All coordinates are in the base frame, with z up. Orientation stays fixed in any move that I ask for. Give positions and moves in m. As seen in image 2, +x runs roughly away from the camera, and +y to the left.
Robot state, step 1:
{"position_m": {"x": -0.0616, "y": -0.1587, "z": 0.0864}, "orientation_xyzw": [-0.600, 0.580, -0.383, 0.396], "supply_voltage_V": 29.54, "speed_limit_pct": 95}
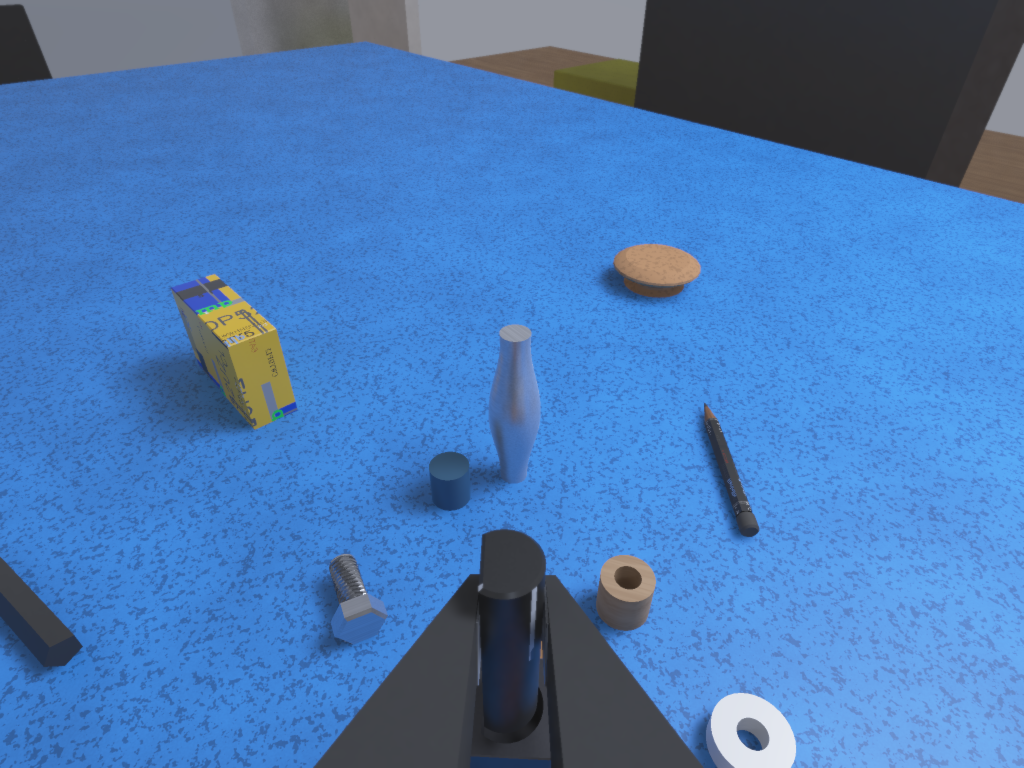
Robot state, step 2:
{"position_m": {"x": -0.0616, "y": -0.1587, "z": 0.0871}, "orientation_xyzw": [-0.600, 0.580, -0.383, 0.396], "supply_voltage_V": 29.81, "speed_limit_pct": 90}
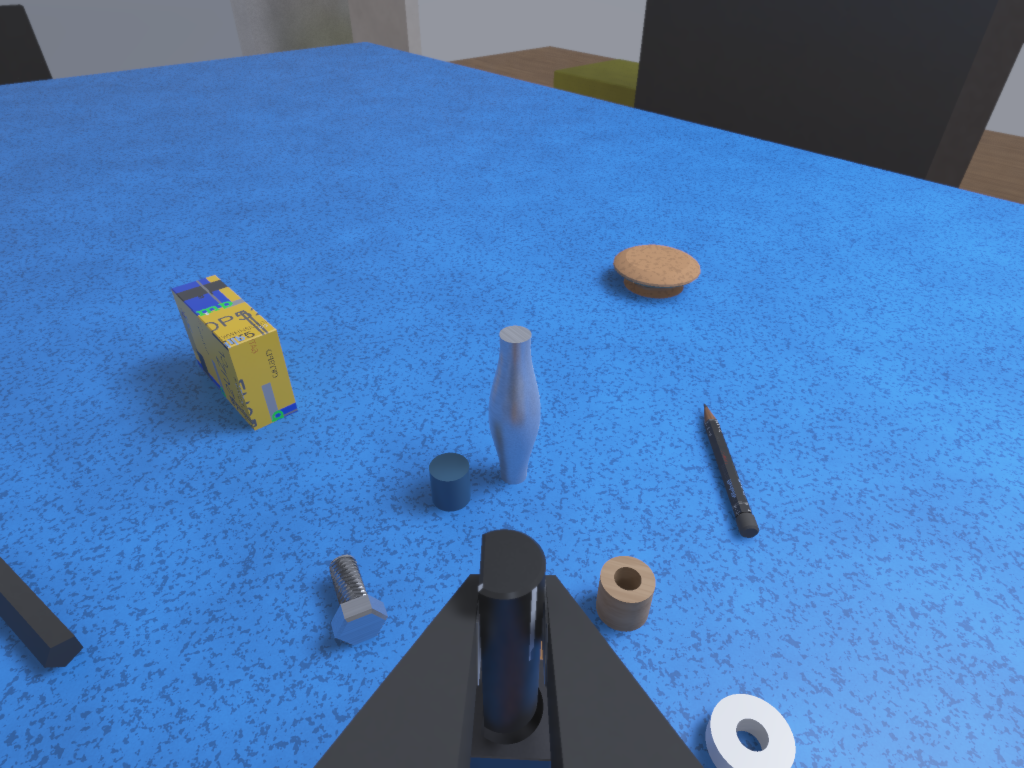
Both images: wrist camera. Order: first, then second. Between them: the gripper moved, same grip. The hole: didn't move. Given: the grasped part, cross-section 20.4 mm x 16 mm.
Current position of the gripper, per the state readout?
{"x": -0.0616, "y": -0.1587, "z": 0.0871}
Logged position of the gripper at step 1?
{"x": -0.0616, "y": -0.1587, "z": 0.0864}
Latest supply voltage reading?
29.81 V
